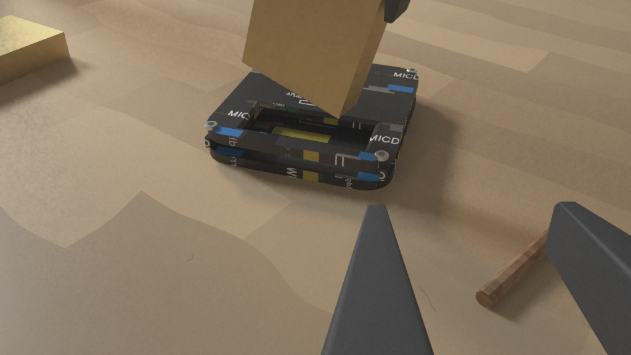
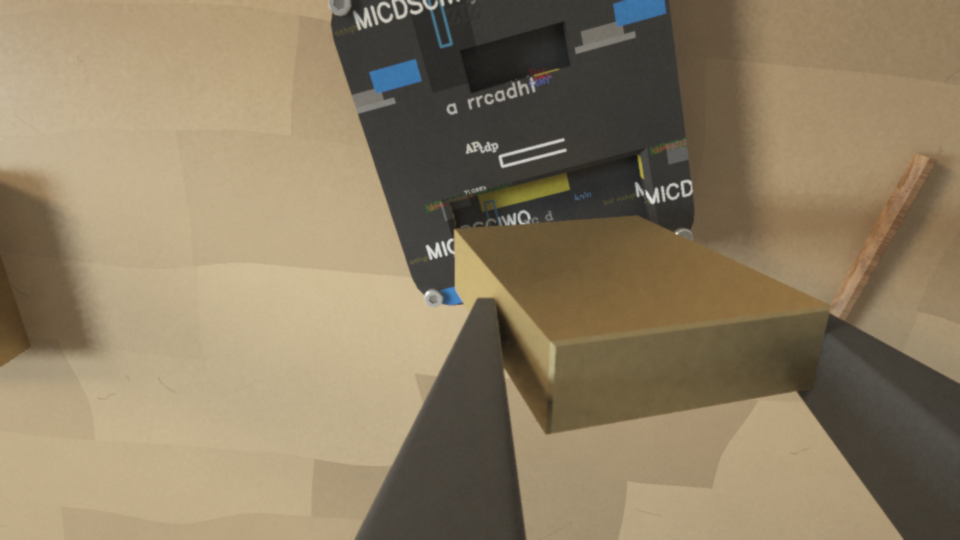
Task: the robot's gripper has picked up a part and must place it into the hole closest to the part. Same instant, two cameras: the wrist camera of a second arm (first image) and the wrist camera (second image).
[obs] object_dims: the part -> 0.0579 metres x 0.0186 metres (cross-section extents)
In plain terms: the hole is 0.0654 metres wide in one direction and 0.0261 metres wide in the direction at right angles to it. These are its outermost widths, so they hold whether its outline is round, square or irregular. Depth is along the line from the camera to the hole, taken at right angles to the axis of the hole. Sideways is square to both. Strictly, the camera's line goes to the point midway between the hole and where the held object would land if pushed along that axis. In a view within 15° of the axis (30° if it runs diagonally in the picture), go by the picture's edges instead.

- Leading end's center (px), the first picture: (298, 84)
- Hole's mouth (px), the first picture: (309, 124)
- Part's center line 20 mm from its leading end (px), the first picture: (308, 49)
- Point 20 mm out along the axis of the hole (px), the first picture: (309, 90)
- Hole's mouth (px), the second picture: (551, 216)
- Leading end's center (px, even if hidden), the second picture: (547, 251)
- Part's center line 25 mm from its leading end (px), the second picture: (582, 279)
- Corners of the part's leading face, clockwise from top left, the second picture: (456, 230), (633, 217), (628, 269), (457, 286)
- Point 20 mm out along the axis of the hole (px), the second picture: (560, 235)
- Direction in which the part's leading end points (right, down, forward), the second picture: [-0.26, -0.33, 0.91]
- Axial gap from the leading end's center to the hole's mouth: 23.8 mm
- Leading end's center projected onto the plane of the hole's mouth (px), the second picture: (539, 227)
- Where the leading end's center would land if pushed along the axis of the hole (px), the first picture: (298, 125)

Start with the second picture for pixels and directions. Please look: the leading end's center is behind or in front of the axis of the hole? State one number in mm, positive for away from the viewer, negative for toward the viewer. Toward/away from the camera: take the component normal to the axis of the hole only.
1.9

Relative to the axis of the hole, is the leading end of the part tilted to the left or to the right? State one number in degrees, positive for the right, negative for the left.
-14

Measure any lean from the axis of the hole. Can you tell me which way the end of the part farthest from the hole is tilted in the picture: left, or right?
Right

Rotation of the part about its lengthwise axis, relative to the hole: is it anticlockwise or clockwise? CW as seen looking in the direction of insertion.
Clockwise

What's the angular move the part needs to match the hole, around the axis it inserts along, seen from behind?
15 degrees counterclockwise
